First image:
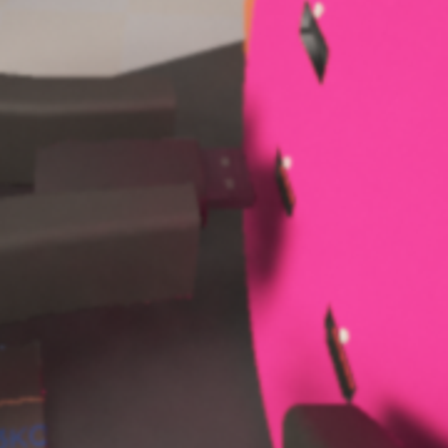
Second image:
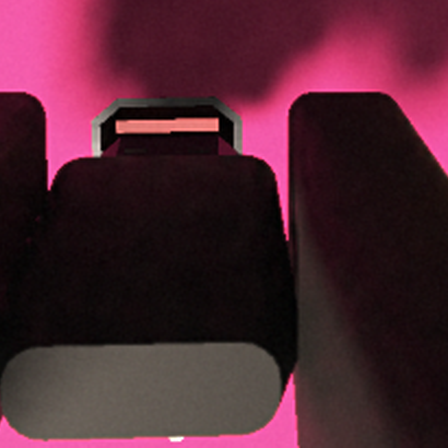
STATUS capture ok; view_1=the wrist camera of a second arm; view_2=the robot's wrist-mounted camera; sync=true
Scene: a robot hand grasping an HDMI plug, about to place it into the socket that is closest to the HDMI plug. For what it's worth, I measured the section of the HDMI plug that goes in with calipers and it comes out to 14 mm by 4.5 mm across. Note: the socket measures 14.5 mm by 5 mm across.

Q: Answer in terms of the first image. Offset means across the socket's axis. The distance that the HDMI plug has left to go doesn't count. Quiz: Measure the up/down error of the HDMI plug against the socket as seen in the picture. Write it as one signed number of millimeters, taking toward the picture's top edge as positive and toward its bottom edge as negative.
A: +1.0 mm
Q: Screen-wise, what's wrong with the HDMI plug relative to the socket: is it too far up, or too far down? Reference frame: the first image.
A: It's too far up on the screen.
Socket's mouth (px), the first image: [284, 184]
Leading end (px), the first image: [248, 180]
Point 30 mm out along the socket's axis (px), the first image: [126, 191]
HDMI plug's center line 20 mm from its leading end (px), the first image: [143, 183]
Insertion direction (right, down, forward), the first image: [1.00, -0.05, 0.07]
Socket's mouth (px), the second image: [166, 128]
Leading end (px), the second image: [169, 156]
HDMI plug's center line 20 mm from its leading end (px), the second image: [159, 245]
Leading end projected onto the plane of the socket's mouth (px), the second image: [174, 134]
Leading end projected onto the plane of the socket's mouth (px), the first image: [283, 179]
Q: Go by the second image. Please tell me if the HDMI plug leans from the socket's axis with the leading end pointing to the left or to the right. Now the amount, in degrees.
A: 1° left
